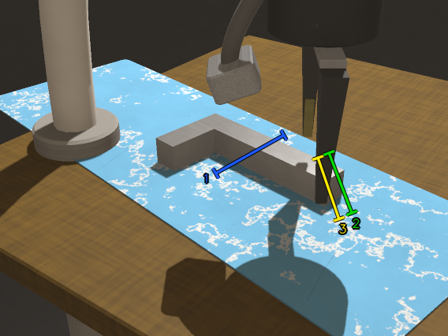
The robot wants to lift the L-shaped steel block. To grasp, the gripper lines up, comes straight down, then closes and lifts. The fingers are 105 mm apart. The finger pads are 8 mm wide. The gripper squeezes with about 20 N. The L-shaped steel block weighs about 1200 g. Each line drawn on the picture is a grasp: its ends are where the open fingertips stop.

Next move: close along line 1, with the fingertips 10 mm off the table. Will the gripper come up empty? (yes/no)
no
